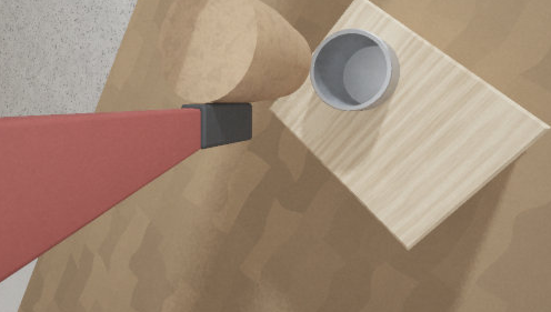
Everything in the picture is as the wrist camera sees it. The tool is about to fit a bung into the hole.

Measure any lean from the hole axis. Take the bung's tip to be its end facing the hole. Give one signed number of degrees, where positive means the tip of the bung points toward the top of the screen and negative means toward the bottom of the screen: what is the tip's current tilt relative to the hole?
-2.4
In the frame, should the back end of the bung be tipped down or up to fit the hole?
down
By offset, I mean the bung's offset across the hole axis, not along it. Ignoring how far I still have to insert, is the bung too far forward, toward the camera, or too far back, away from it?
It's too far back.
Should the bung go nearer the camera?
Yes
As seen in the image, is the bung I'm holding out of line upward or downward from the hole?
downward
